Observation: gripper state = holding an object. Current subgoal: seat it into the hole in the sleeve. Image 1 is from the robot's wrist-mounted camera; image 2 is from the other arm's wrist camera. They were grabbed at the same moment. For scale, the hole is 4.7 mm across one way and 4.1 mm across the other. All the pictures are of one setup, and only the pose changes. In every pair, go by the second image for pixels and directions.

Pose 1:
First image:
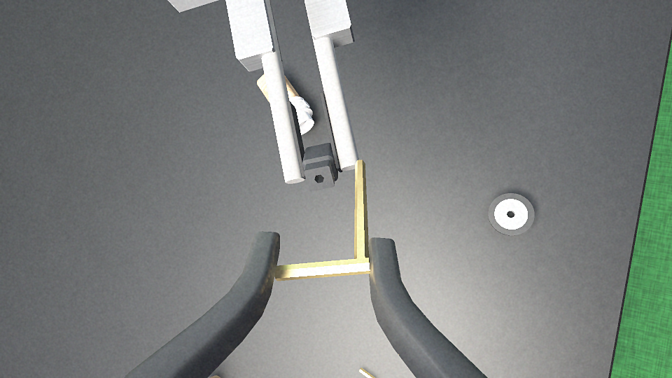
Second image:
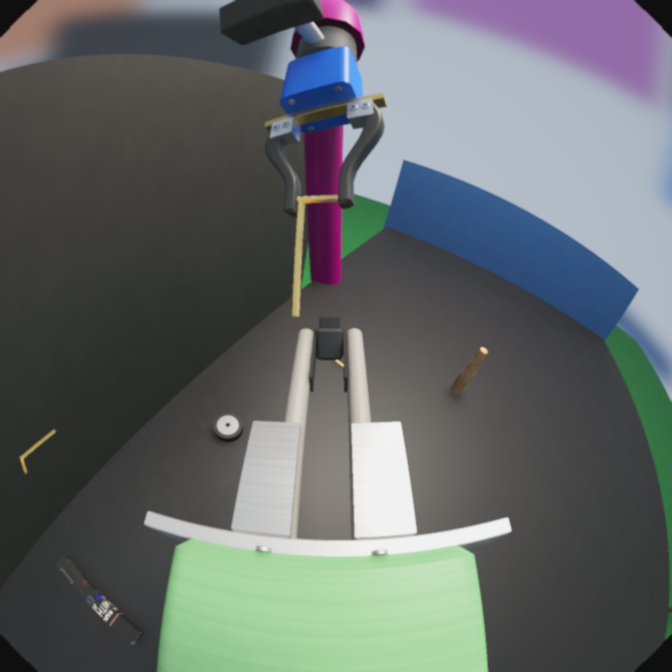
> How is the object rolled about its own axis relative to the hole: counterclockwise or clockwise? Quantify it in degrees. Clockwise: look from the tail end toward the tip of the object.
clockwise, 5°
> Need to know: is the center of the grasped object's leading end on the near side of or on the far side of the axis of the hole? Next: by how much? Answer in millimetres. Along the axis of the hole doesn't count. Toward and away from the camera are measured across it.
near side, 1.1 mm
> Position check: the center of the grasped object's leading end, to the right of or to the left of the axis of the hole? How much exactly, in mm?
left, 20.3 mm
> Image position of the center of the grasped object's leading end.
(295, 316)
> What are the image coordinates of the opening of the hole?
(330, 318)

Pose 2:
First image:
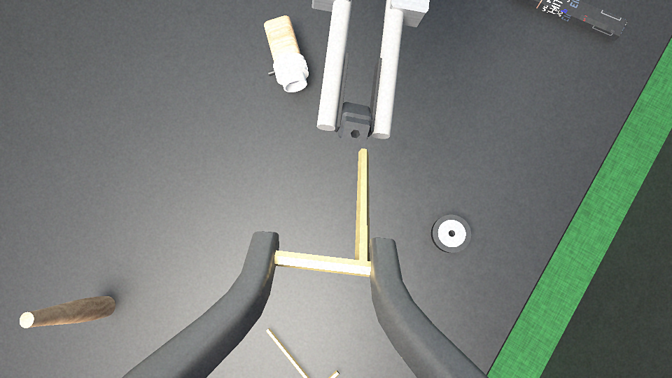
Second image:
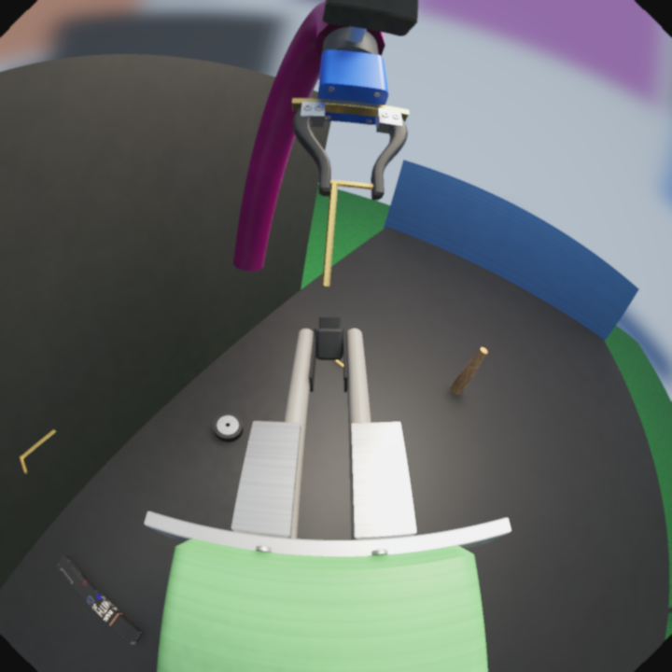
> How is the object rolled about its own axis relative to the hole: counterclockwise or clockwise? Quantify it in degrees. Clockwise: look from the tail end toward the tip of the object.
counterclockwise, 6°
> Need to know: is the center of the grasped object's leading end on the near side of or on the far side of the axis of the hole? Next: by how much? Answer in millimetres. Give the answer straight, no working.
far side, 0.4 mm
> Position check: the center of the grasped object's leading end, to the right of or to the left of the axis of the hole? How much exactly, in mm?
left, 3.2 mm
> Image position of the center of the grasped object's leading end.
(325, 287)
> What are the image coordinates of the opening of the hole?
(330, 318)

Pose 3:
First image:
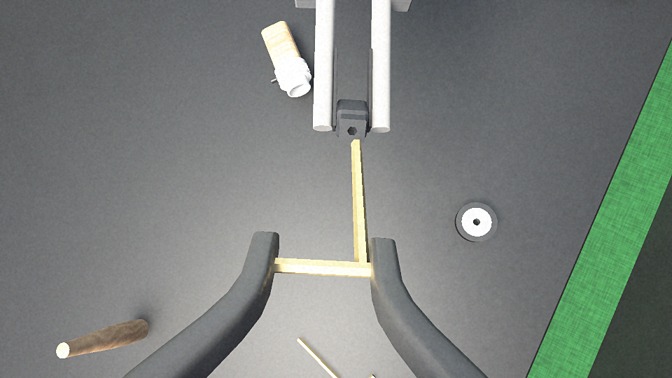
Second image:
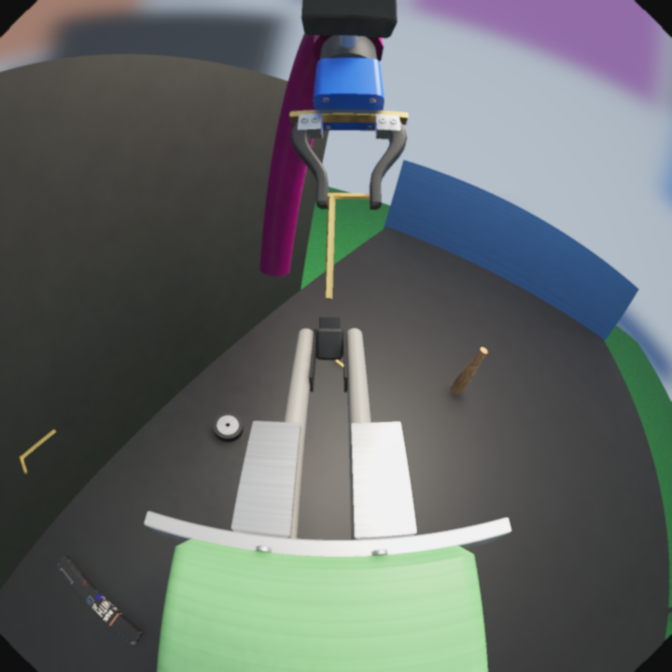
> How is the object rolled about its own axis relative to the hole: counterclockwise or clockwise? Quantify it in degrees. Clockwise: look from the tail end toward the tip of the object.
0°
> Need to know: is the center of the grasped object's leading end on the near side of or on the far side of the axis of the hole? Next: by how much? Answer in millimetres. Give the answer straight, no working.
far side, 0.9 mm
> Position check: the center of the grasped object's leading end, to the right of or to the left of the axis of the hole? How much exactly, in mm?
left, 1.5 mm
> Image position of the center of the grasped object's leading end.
(328, 299)
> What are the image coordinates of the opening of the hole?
(330, 318)

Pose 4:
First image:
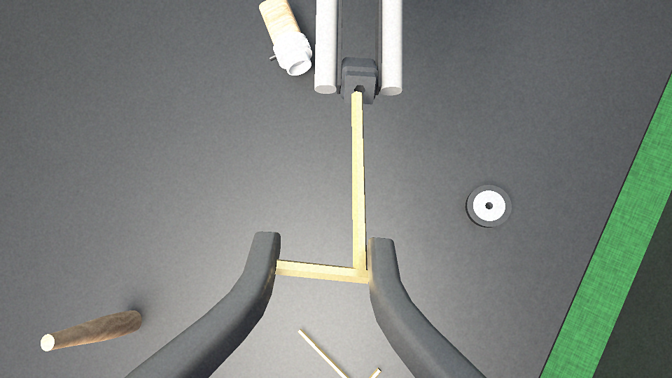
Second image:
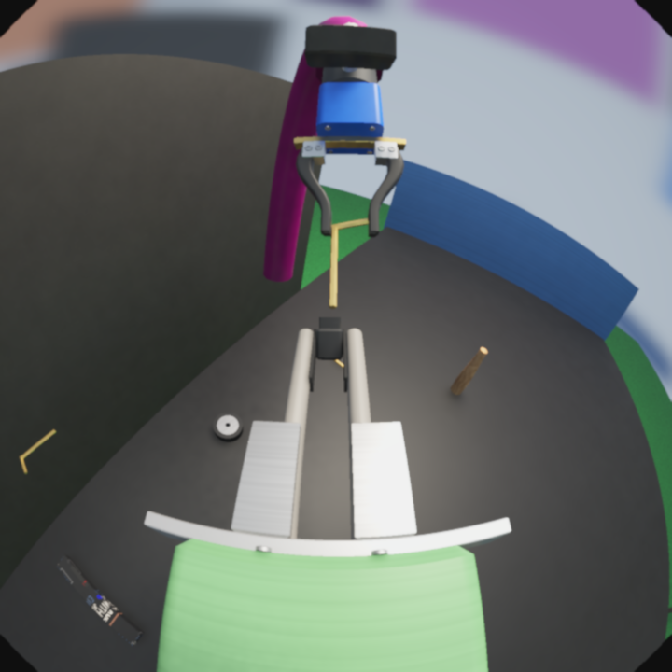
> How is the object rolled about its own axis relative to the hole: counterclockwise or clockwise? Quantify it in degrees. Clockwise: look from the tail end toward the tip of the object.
clockwise, 13°
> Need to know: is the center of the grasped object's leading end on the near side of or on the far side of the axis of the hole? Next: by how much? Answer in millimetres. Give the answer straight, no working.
near side, 0.2 mm
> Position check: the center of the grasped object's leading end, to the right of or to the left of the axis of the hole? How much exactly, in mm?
right, 1.2 mm
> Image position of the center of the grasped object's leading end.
(332, 307)
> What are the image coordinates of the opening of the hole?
(330, 318)

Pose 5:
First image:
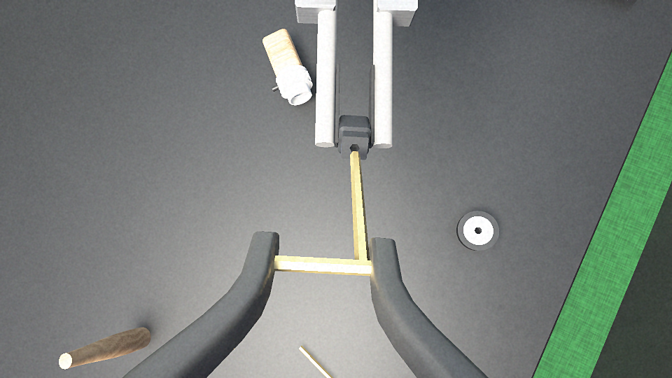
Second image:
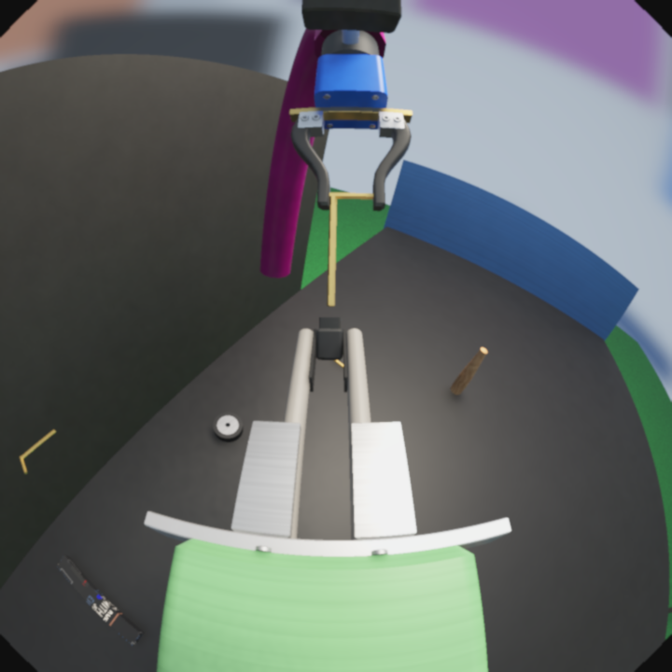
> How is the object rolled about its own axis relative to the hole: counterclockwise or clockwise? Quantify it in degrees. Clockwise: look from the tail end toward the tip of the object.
0°
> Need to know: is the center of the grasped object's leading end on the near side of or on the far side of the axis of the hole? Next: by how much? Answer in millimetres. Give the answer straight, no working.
0.0 mm
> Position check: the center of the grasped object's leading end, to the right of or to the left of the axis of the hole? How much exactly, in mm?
0.0 mm
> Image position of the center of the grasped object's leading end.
(330, 306)
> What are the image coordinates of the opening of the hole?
(330, 318)

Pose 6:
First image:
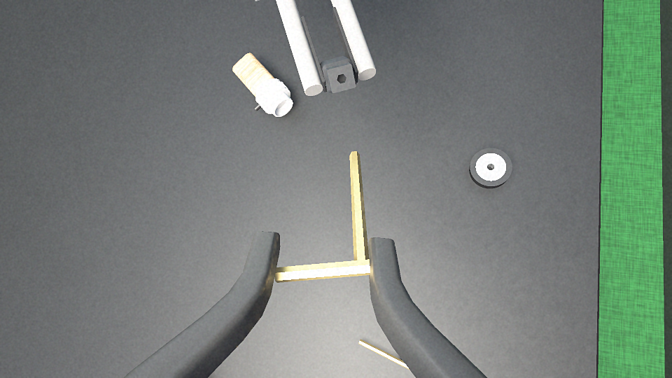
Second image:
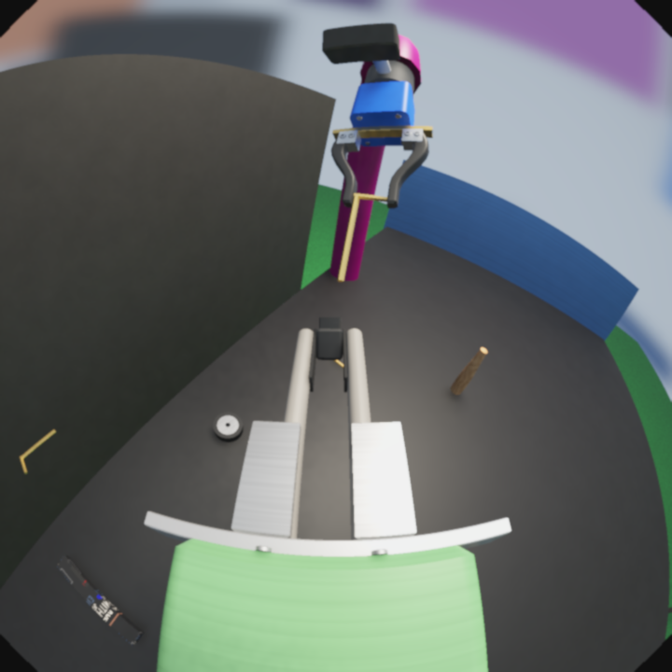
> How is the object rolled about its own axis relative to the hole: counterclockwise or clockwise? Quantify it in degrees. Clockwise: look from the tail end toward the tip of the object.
clockwise, 6°
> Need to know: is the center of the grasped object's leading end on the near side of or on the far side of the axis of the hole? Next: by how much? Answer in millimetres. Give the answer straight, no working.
far side, 28.3 mm
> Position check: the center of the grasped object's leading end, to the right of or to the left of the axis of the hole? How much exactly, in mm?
right, 5.8 mm
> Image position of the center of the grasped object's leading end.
(340, 281)
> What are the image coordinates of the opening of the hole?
(330, 318)
